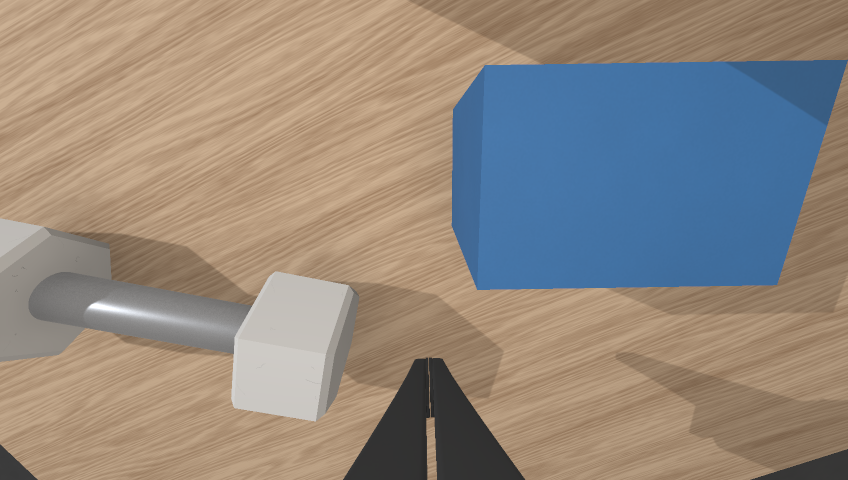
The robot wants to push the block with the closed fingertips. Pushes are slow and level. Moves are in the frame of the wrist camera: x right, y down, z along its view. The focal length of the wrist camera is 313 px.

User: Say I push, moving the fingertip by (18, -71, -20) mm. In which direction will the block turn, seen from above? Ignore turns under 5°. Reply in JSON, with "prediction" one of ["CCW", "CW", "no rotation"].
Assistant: {"prediction": "CW"}

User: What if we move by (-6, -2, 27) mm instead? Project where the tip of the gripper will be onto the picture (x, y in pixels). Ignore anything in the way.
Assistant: (414, 334)

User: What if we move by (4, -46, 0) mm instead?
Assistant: (440, 229)

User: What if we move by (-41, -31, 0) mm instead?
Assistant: (310, 271)

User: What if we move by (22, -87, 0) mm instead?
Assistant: (492, 110)

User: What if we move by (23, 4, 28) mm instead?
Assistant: (479, 347)

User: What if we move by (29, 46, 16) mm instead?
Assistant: (500, 464)

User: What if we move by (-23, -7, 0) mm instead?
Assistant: (361, 343)
